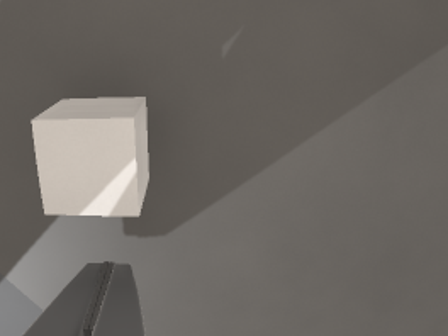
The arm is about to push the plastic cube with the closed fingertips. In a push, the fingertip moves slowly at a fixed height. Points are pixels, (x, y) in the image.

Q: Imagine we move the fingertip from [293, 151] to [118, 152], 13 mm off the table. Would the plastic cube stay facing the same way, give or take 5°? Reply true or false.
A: true
